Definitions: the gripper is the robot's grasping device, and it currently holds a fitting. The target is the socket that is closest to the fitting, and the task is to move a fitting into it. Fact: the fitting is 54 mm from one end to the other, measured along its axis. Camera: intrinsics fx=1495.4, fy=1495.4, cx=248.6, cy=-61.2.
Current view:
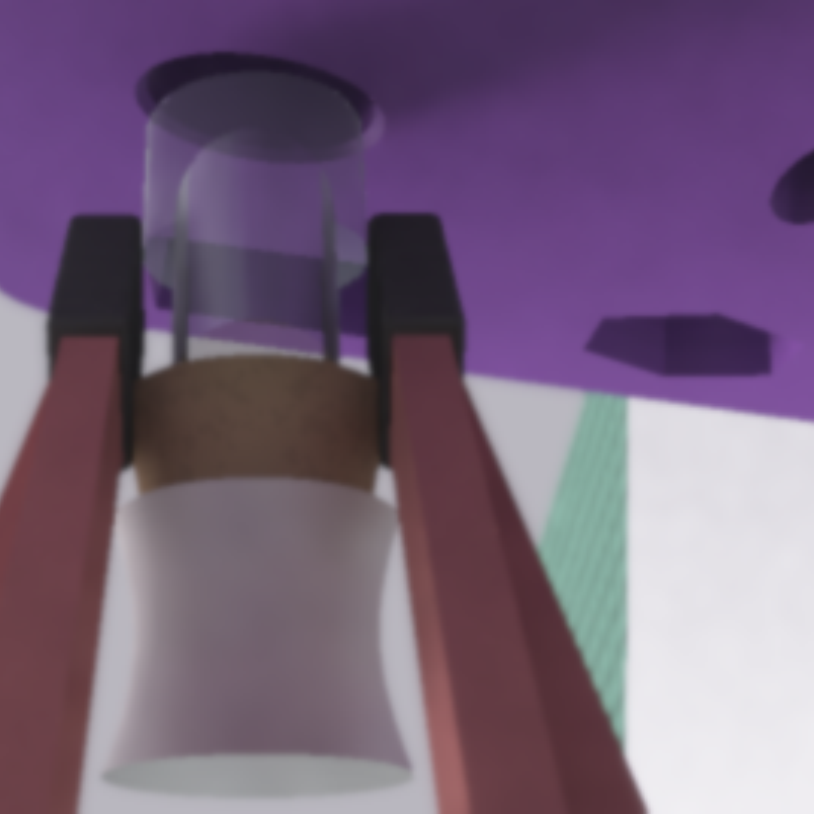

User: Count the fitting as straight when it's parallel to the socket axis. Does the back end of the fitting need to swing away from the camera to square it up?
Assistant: Yes
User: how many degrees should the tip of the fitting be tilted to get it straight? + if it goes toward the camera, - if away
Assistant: +6°
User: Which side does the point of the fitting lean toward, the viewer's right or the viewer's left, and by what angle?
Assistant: The viewer's left, 8°
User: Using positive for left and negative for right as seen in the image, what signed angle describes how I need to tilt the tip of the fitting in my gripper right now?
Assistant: -8°
